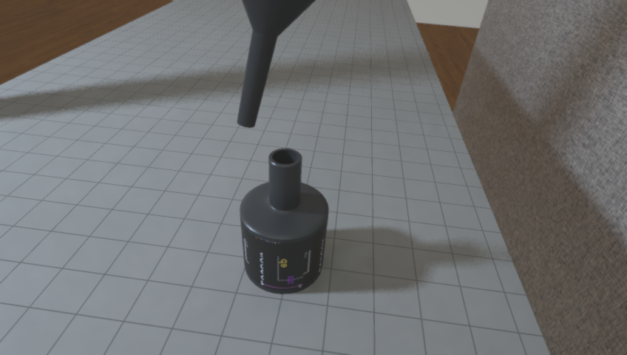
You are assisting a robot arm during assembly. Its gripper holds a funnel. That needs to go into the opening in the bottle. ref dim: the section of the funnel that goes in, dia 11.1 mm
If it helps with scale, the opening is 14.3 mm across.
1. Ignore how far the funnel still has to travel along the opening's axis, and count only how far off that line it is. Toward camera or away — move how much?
4.3 mm away from the camera.
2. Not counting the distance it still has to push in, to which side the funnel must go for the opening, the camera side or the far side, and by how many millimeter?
To the far side, 4.3 mm.
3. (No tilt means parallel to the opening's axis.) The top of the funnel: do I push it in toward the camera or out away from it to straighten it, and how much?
In toward the camera, 6.3 degrees
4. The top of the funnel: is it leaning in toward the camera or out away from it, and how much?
Out away from the camera, 6.3 degrees
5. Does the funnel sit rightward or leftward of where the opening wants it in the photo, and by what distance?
Leftward, 19.8 mm
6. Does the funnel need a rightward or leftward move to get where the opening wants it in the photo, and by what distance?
Rightward, 19.8 mm
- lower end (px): (245, 123)
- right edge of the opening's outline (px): (298, 156)
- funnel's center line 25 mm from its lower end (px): (256, 74)
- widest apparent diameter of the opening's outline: 26 px
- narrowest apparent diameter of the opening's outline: 15 px
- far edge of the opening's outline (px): (284, 149)
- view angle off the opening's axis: 56.1°
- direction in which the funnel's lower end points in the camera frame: [-0.28, 0.84, 0.47]
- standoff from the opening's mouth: 22.8 mm
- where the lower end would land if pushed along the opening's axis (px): (248, 161)
